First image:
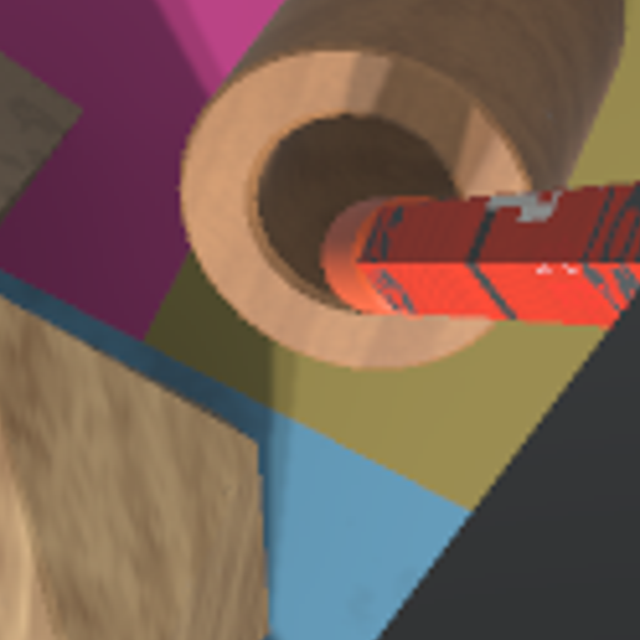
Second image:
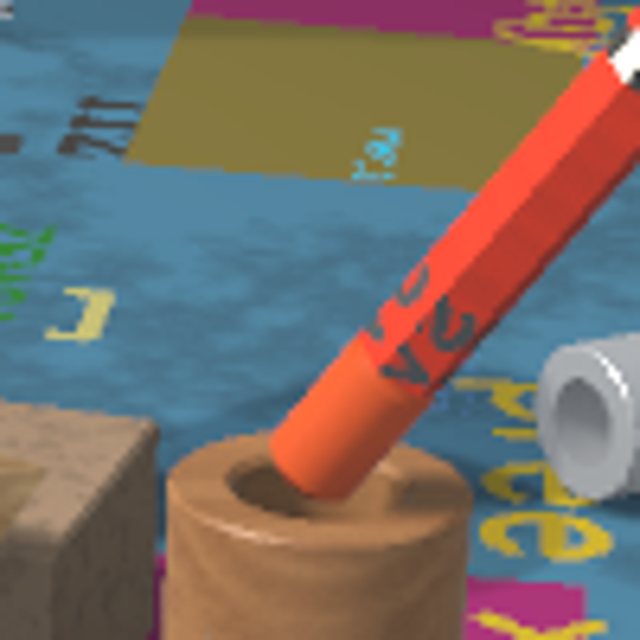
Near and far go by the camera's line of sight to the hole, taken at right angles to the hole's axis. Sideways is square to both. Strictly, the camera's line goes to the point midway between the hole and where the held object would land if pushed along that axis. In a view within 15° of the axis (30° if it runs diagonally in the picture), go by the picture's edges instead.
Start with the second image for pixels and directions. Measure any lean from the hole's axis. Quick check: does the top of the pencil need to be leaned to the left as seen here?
Yes.

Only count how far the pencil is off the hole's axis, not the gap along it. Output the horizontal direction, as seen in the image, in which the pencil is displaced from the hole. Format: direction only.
left

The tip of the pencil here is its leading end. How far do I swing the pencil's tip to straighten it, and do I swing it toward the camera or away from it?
13°, toward the camera

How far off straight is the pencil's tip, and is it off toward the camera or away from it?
13°, away from the camera

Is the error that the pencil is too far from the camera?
No

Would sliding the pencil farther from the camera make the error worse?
No
